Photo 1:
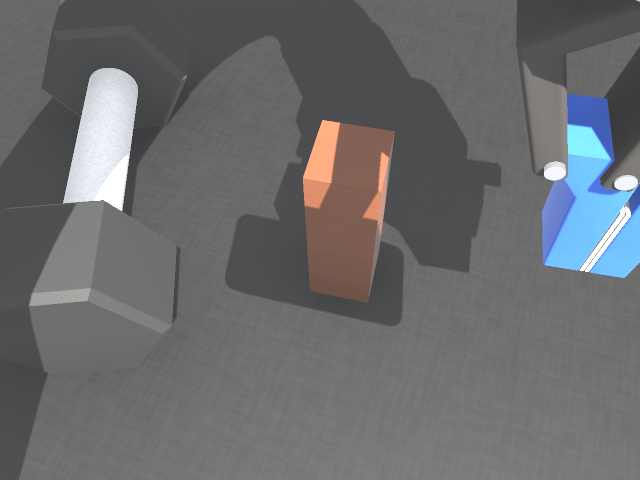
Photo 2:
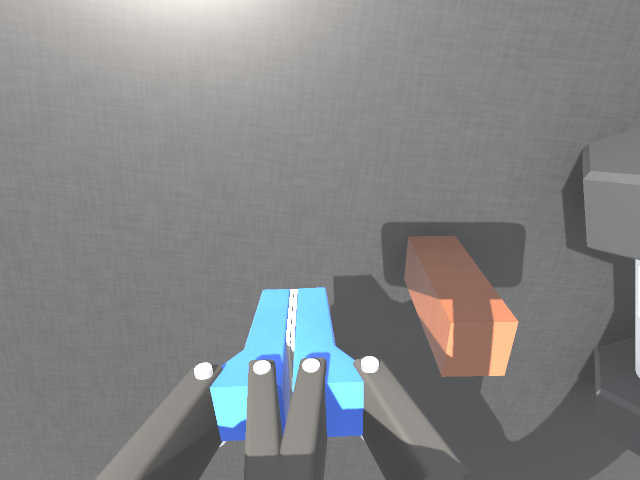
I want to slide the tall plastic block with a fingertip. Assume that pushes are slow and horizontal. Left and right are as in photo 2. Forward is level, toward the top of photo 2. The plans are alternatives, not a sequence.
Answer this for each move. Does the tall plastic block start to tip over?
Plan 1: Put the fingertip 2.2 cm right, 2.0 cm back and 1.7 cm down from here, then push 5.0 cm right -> Yes
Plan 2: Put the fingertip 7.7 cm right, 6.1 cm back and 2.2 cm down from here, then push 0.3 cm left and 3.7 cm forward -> Yes
